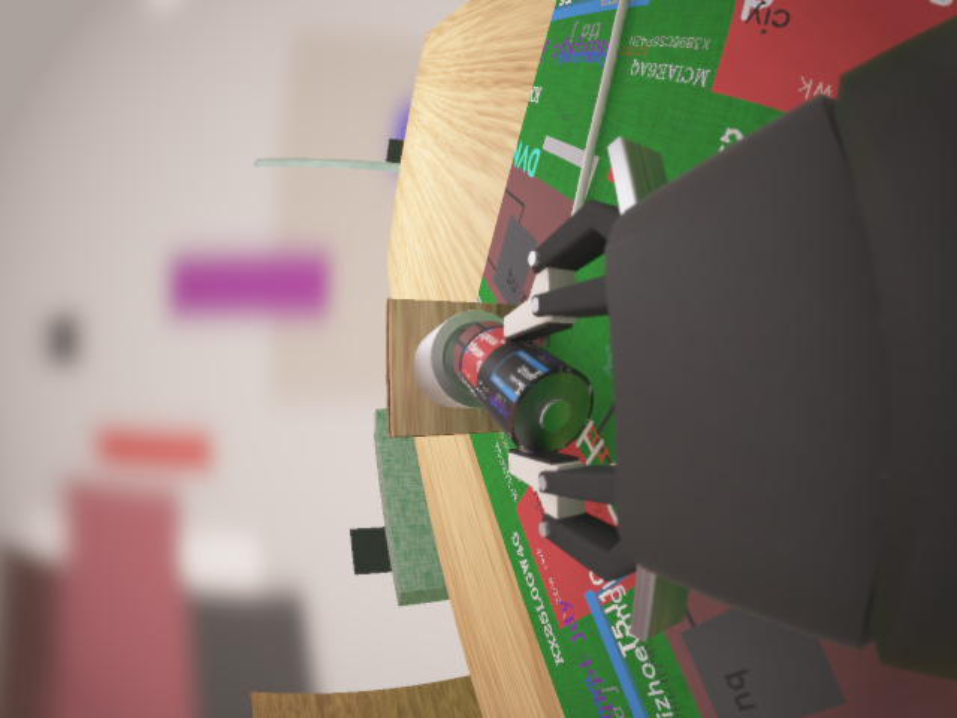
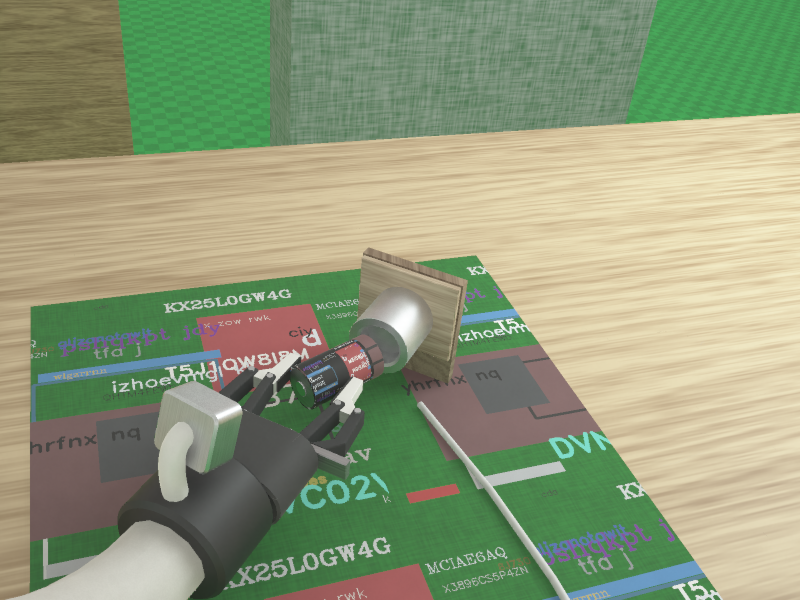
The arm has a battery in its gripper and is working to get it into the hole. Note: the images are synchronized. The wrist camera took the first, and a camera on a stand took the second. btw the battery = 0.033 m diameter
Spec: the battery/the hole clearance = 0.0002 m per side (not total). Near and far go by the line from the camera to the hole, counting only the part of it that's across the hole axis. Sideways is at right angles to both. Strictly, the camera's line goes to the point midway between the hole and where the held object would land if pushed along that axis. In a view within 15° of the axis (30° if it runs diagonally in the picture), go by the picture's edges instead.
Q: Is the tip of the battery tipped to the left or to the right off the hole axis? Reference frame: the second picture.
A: Right
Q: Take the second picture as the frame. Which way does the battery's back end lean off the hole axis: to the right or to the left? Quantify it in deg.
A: 22° left
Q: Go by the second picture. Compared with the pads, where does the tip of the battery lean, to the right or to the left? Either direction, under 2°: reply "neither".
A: Right
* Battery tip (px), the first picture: (486, 355)
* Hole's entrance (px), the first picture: (479, 358)
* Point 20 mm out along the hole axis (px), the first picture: (494, 354)
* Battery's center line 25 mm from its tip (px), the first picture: (509, 374)
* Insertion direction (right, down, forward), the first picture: [-0.33, 0.10, 0.94]
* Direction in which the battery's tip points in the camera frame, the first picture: [-0.35, -0.33, 0.88]
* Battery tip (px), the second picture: (370, 355)
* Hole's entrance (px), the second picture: (377, 346)
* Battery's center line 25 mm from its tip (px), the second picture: (343, 368)
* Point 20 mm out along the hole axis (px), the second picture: (365, 361)
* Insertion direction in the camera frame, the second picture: [0.42, -0.50, 0.75]
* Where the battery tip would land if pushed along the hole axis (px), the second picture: (378, 345)
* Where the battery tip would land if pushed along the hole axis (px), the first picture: (477, 358)
